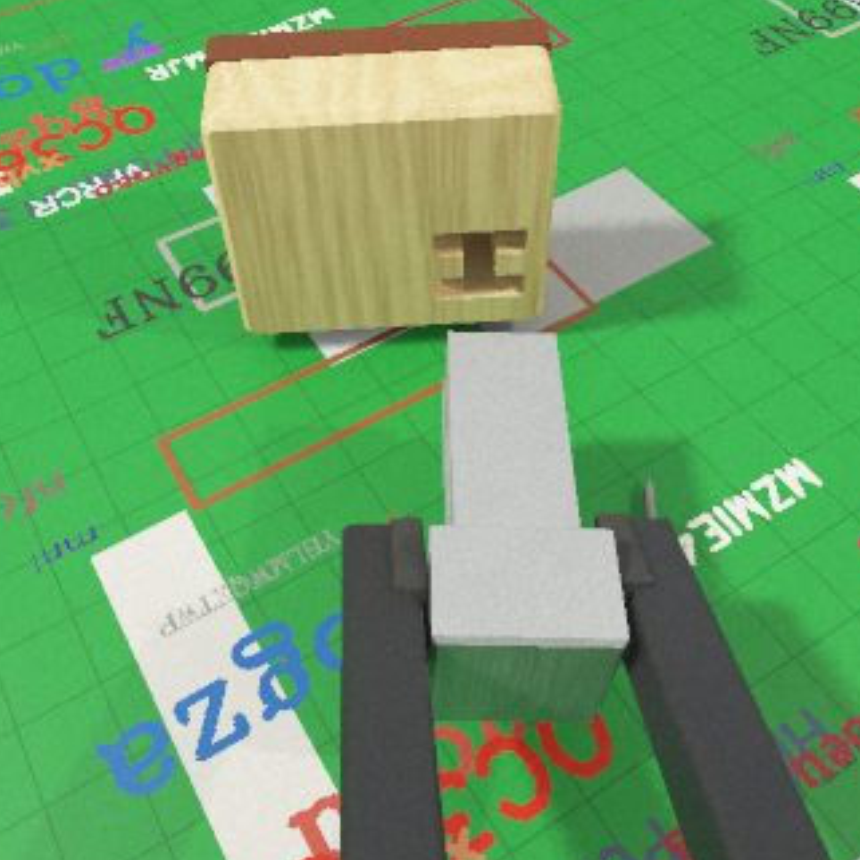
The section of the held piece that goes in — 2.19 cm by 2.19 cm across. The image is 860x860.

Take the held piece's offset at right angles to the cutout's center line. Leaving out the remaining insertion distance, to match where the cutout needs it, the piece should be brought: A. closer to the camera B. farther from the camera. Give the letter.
B
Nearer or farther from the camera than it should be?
nearer
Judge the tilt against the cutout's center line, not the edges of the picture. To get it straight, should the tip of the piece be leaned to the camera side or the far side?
Lean it 1.8° to the camera side.
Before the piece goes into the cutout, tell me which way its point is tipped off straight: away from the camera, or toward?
Away
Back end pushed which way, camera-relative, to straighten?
Away from the camera.
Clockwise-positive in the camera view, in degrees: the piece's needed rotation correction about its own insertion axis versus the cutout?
-3.7°
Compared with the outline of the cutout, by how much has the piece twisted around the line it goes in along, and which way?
Clockwise, 3.7°.
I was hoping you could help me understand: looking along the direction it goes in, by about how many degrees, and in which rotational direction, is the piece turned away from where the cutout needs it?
3.7° clockwise
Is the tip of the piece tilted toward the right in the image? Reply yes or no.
yes
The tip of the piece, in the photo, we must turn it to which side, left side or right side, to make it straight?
left
